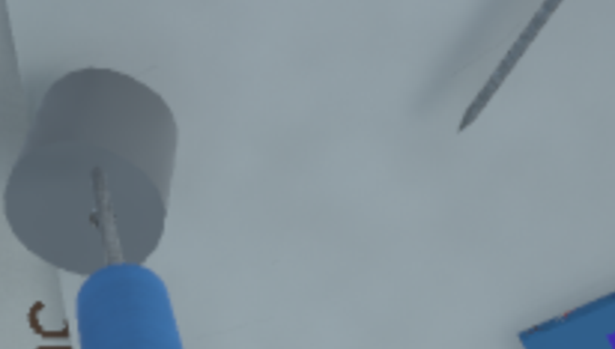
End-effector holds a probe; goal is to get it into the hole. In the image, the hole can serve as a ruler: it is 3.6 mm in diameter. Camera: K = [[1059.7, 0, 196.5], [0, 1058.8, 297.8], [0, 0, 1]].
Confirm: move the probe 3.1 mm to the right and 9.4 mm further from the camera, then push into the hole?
Not yet. Swing the probe's back end 10° to the left and 7° further from the camera, pivoting on its tip. Then make that move, and push it straight in.
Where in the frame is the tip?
(95, 166)
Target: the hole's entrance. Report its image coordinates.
(103, 219)
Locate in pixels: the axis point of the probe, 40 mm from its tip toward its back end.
(122, 301)
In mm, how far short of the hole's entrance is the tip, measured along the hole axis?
1.2 mm
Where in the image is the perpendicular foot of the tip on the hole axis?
(102, 224)
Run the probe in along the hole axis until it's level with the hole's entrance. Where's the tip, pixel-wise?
(96, 162)
